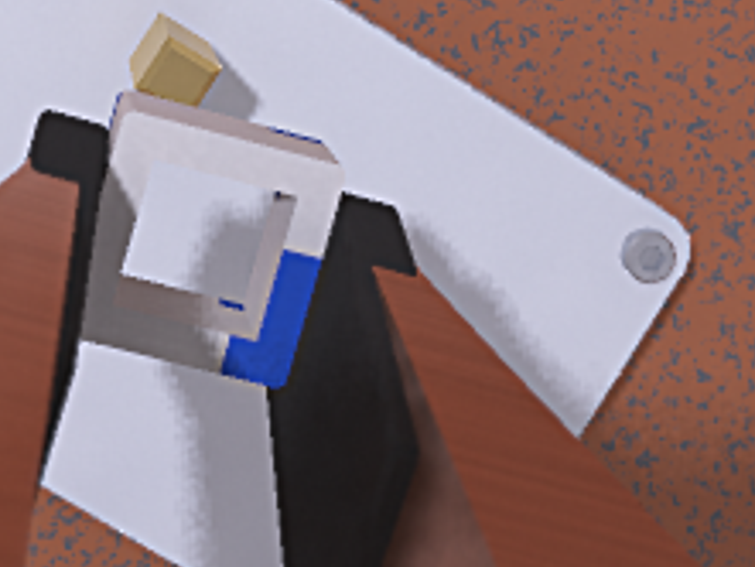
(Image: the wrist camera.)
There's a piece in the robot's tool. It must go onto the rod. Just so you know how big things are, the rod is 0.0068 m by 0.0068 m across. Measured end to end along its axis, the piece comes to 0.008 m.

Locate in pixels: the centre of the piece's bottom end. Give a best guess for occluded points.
[194, 219]
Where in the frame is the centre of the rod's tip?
[178, 80]
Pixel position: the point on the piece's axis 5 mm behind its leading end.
[201, 238]
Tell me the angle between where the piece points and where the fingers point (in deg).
9.3 degrees
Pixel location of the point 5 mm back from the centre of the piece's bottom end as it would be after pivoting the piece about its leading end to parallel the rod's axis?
[200, 238]
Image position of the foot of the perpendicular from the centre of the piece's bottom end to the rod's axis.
[205, 155]
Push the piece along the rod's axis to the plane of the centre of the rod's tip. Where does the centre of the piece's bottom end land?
[170, 132]
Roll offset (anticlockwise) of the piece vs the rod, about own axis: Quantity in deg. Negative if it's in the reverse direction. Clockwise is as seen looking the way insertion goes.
16.7
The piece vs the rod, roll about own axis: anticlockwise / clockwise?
Anticlockwise
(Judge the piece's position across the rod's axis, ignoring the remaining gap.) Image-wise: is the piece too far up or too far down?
Too far down
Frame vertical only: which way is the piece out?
Toward the bottom
